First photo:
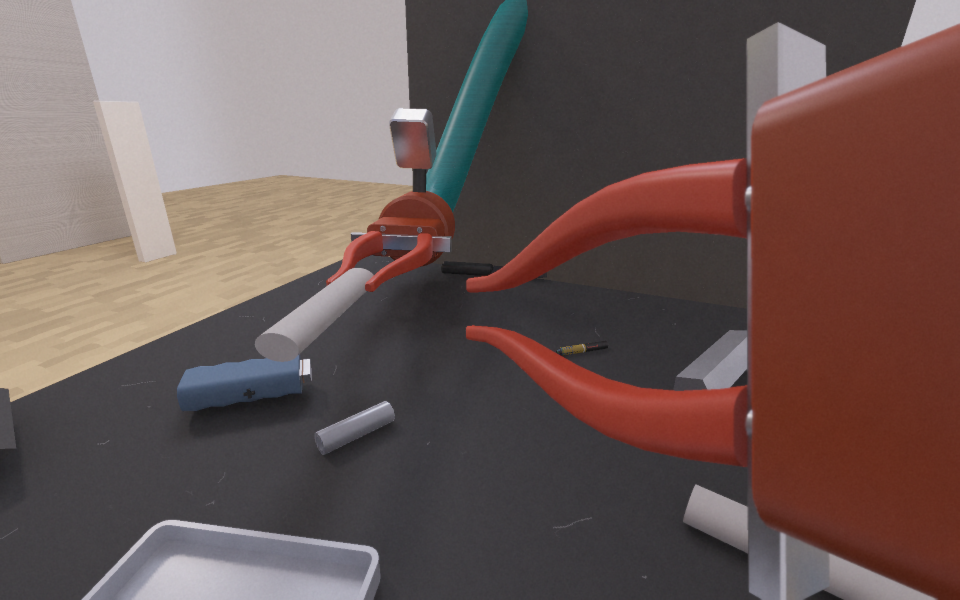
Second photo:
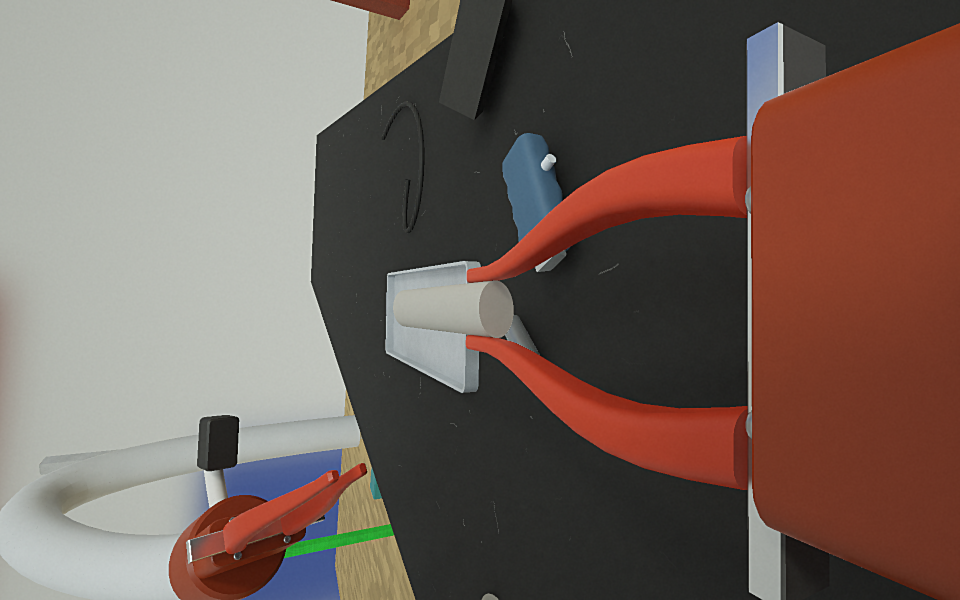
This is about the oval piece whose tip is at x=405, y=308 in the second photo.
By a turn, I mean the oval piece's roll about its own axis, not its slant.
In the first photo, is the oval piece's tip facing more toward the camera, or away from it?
toward
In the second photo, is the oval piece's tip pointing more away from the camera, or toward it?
away
